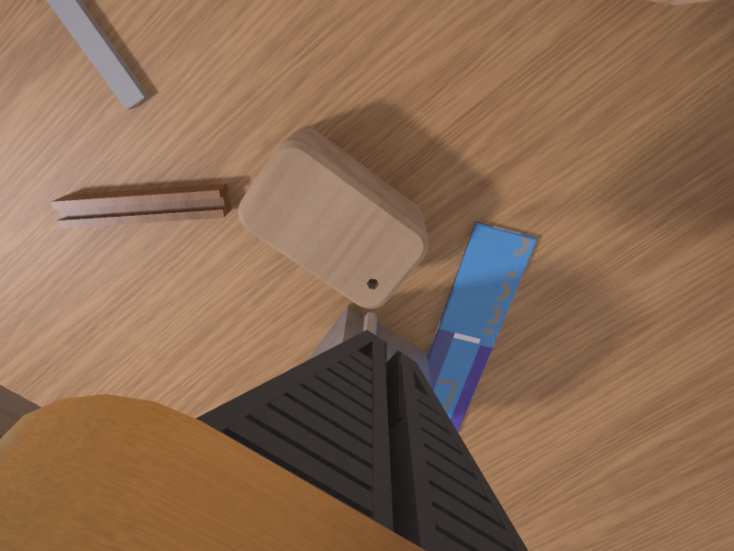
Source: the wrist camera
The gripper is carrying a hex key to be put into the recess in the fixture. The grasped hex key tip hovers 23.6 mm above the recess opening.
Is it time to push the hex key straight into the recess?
Yes. It's lined up and straight, so push it straight in.
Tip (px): (370, 317)
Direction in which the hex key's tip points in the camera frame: [0.04, -0.39, 0.92]
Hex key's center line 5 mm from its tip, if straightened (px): (370, 325)
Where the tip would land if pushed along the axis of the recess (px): (372, 284)
